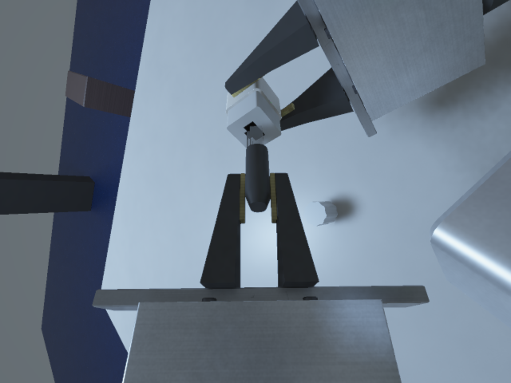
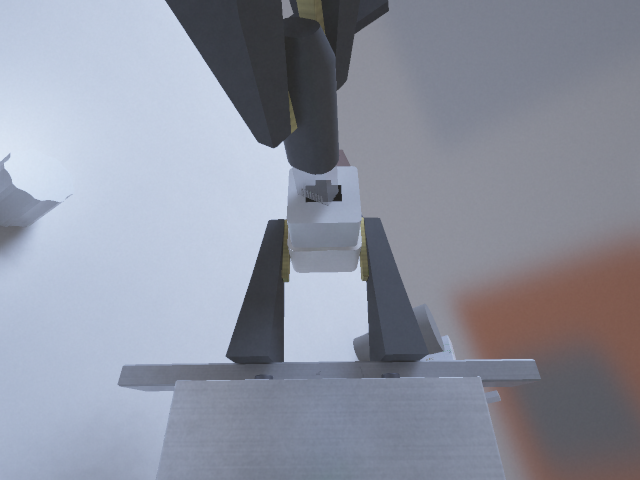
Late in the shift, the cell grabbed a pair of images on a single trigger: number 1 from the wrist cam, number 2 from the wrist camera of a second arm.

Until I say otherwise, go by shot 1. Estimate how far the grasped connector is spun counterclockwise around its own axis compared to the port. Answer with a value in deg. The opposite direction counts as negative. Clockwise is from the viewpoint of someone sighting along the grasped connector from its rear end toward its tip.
-30
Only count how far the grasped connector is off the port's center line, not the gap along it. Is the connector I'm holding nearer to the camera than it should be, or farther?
It's farther than it should be.
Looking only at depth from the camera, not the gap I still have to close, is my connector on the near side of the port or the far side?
It's on the far side.
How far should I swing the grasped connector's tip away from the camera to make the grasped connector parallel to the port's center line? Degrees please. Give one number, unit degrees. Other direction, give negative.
5
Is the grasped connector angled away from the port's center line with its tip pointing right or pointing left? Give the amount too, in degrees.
right, 1°
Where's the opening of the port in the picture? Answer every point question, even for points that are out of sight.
(254, 131)
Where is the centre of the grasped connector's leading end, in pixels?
(257, 133)
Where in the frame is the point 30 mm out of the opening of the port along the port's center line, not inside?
(255, 168)
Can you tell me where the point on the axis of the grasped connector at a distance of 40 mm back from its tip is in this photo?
(257, 191)
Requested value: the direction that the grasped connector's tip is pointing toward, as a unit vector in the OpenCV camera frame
[-0.01, -0.82, 0.57]
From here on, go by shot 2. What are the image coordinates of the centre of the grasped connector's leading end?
(317, 193)
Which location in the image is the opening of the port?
(323, 193)
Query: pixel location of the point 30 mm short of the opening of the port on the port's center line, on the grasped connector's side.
(322, 118)
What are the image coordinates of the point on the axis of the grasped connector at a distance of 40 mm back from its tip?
(301, 72)
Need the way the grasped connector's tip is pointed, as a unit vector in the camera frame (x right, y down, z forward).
[0.08, 0.54, 0.84]
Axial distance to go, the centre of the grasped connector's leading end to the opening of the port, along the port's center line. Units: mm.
1 mm
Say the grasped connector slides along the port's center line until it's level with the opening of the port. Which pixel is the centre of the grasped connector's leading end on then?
(317, 194)
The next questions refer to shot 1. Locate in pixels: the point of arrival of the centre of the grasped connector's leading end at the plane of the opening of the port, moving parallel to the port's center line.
(257, 132)
